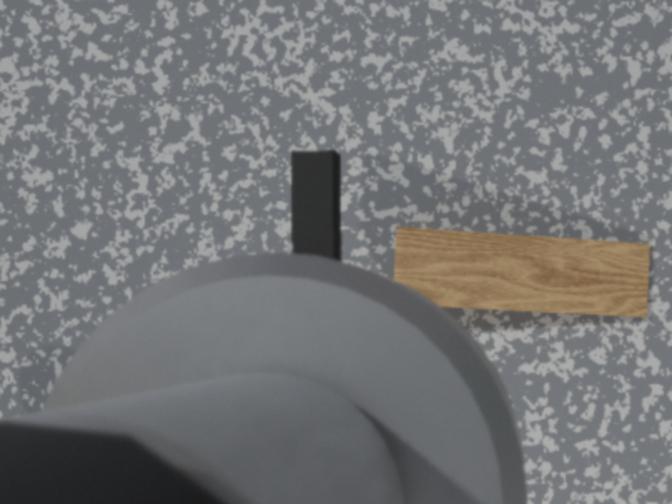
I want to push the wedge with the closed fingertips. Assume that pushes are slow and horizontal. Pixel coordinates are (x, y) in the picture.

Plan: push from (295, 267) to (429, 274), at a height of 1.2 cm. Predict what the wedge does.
It slides along with almost no turn.
